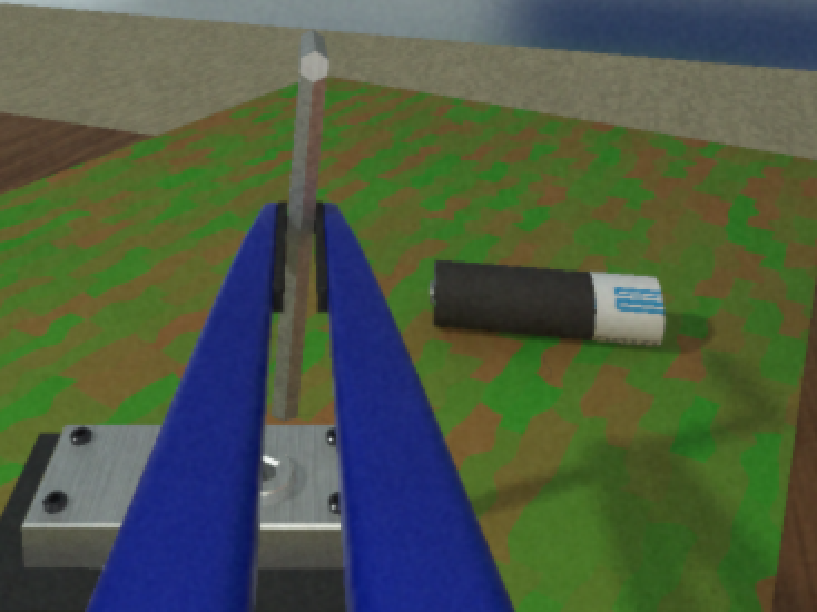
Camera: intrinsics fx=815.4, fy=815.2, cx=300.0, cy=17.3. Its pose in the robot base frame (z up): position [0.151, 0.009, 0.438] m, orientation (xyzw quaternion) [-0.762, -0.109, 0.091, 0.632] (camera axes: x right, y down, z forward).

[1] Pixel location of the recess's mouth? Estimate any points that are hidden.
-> (262,468)

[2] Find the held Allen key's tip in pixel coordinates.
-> (284,413)

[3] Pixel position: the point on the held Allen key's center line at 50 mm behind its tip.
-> (303,185)

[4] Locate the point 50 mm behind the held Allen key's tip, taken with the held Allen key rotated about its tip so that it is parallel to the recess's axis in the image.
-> (283,189)

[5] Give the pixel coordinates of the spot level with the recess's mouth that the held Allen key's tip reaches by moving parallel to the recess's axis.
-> (284,491)

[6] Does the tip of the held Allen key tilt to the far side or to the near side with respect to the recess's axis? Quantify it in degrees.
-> Near side, 3°

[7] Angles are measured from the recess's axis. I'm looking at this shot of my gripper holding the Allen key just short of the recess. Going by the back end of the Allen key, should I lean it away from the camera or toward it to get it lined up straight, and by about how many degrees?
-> Toward the camera, 3°

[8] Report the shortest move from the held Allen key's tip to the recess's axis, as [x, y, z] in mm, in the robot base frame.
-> [-6.8, 5.0, 0.0]

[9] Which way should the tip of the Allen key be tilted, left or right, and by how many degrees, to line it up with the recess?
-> Right, 5 degrees

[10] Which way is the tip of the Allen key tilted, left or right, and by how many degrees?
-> Left, 5 degrees

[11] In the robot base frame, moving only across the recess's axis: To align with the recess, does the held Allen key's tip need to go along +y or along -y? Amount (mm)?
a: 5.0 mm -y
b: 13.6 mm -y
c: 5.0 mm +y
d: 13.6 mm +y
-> c

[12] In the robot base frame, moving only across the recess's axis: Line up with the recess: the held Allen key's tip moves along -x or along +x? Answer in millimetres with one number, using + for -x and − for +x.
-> 6.8

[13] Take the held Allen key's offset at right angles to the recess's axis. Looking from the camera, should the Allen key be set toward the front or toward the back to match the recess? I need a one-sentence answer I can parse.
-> It should be set toward the back.

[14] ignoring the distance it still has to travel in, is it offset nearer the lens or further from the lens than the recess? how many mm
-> nearer the lens, 6.9 mm

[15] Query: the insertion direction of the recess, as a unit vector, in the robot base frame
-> [0.00, 0.00, -1.00]
